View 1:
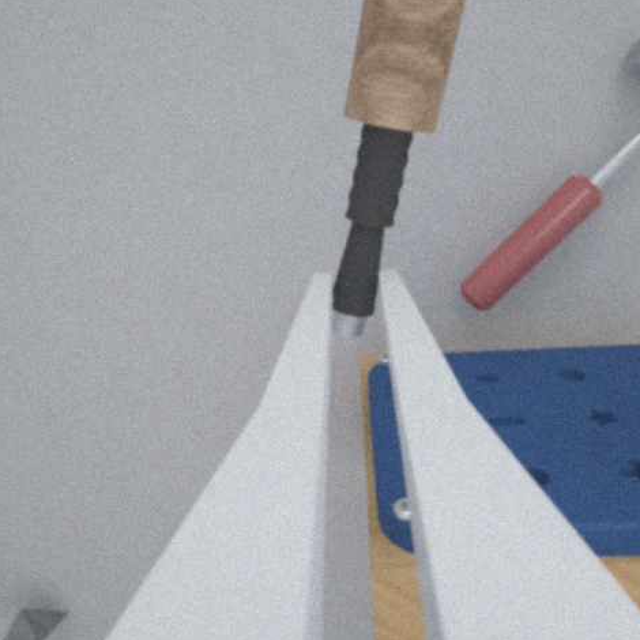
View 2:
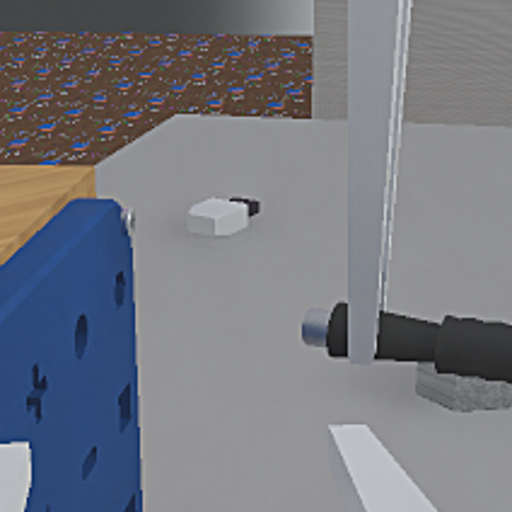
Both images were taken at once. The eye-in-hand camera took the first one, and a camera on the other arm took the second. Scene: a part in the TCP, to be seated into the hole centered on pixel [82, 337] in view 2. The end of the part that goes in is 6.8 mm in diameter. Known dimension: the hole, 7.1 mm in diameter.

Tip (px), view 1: [346, 330]
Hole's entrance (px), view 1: [530, 475]
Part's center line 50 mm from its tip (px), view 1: [397, 83]
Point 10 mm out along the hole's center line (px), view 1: [532, 433]
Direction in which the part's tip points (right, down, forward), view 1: [-0.16, 0.92, 0.36]
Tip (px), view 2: [308, 325]
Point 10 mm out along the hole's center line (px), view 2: [143, 340]
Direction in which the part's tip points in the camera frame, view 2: [-0.85, -0.19, 0.49]
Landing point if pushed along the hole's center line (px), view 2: [143, 316]
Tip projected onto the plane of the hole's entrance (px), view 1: [354, 454]

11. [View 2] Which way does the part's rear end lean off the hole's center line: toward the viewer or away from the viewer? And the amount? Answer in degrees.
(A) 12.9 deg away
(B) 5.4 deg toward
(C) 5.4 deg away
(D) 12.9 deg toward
D

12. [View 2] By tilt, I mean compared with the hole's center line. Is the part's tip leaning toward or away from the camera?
It's leaning away from the camera.

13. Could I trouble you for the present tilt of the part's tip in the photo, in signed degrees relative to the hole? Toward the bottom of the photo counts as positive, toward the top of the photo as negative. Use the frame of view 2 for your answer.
-4.5°

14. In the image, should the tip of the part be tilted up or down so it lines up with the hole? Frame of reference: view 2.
down

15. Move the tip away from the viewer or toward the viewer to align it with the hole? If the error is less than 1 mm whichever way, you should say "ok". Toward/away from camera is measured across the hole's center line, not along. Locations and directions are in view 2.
Toward

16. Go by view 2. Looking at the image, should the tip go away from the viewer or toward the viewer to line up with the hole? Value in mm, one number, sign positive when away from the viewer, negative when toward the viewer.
-37.5

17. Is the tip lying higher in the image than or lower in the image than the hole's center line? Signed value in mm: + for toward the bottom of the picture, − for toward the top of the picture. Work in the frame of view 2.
-4.0

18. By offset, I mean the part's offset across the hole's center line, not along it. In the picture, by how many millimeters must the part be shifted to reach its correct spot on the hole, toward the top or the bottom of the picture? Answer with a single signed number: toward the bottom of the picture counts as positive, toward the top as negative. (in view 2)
+4.0 mm
